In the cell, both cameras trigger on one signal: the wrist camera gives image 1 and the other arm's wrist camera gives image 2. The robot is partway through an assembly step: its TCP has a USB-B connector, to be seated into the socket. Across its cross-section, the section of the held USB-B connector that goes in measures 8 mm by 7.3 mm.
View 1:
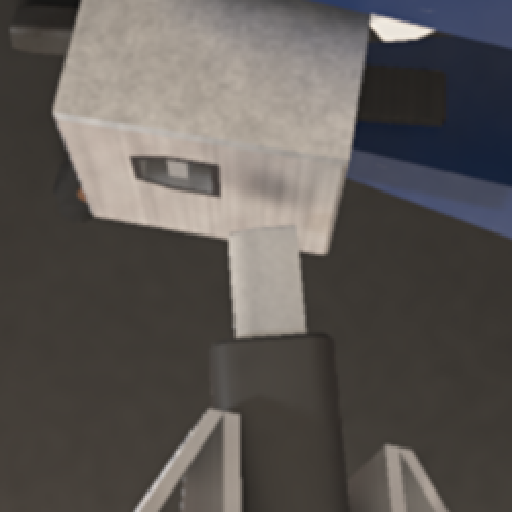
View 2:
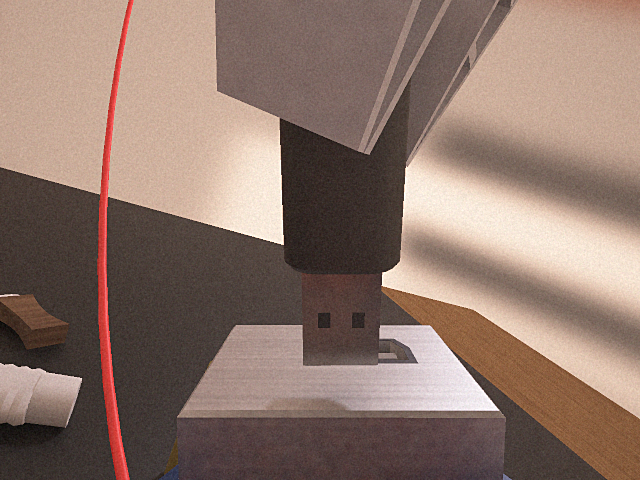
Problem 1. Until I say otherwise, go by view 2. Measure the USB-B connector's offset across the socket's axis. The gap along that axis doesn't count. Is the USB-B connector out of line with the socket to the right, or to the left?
left
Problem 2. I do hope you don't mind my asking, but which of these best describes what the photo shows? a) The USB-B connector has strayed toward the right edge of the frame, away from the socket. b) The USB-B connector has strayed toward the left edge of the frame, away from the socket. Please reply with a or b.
b
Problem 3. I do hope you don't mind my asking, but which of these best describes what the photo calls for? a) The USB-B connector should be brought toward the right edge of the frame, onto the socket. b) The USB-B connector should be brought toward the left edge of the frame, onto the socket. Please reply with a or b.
a
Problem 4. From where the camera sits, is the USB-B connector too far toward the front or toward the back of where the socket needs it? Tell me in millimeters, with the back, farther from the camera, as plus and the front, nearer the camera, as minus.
-10.4 mm
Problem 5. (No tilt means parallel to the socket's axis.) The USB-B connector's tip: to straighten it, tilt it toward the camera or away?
Toward, by 14°.
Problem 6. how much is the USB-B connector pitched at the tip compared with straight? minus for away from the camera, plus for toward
-14°
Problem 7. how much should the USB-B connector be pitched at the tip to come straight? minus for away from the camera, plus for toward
+14°
